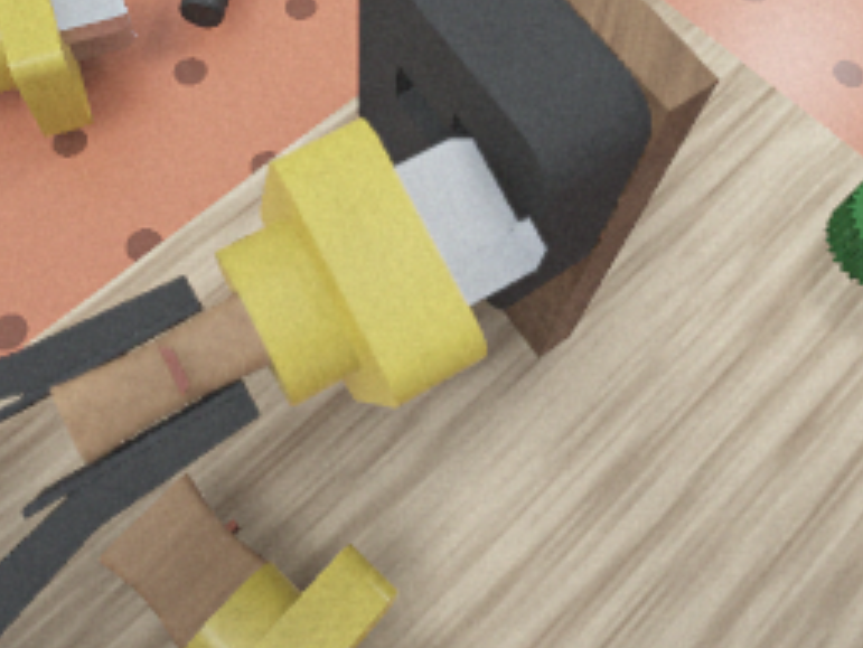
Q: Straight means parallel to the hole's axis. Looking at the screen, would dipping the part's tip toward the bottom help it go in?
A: No

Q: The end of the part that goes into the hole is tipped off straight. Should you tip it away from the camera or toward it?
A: away

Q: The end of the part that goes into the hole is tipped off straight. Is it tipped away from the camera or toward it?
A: toward

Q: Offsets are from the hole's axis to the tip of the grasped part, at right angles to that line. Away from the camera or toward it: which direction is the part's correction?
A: Away from the camera.

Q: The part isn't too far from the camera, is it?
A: No, it isn't.

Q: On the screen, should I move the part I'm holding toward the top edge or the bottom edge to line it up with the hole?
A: top

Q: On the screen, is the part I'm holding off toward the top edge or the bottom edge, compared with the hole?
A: bottom
